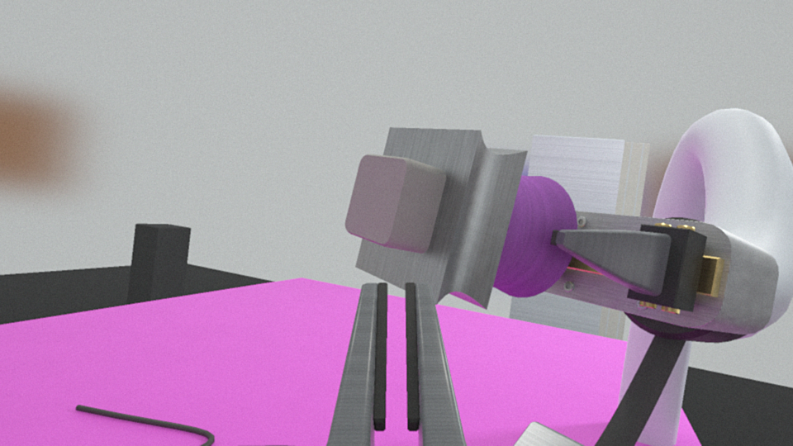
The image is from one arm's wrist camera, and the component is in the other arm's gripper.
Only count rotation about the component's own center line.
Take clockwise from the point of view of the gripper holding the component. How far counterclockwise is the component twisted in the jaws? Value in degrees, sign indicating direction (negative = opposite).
4
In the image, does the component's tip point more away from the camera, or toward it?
toward
